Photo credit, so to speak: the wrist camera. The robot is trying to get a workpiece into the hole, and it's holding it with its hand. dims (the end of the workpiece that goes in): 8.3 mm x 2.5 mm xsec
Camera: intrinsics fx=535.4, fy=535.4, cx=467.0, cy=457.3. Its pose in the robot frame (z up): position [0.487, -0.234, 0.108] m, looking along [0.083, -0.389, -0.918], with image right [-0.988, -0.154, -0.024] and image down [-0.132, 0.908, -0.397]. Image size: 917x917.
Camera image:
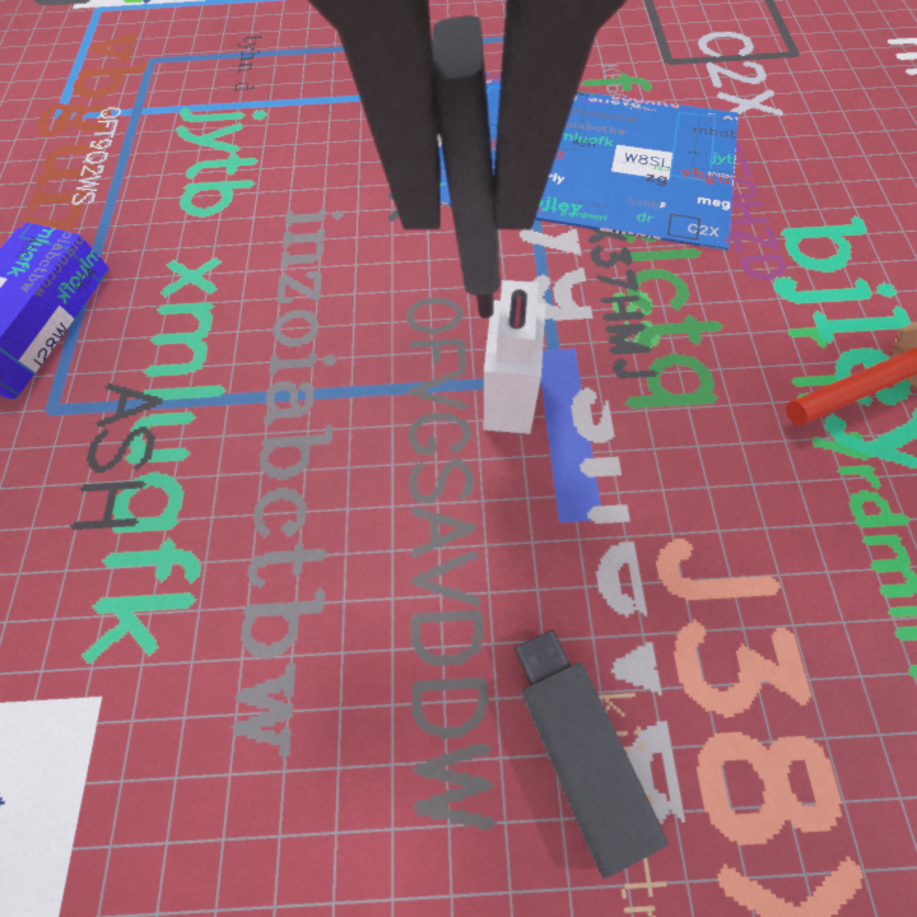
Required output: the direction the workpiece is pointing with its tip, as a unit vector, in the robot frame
[-0.10, 0.06, -0.99]
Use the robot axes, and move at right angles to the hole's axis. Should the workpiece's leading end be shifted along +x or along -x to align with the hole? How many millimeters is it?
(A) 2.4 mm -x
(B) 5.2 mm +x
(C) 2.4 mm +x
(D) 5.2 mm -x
D
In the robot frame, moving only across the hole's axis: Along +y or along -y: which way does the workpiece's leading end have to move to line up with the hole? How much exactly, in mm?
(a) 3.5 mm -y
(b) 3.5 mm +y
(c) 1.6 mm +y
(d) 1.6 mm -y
a
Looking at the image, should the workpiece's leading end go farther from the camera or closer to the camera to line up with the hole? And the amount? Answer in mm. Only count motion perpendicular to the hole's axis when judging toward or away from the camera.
3.0 mm farther
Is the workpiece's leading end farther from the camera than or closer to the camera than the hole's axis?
closer
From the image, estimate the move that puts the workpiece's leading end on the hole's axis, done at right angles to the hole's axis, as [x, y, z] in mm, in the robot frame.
[-5.2, -3.5, 0.0]
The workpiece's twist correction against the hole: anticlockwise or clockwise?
The twist correction is clockwise.
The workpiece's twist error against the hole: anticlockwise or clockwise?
The twist error is anticlockwise.
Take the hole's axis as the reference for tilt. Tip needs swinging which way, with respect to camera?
Away from the camera.
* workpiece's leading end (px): x=486, y=300
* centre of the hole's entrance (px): x=518, y=309
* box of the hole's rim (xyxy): [508, 289, 527, 329]
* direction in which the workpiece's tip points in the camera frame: [0.12, 0.46, 0.88]
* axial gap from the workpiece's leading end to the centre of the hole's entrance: 5.6 mm
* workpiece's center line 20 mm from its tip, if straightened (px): x=487, y=196
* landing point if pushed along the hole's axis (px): x=486, y=321
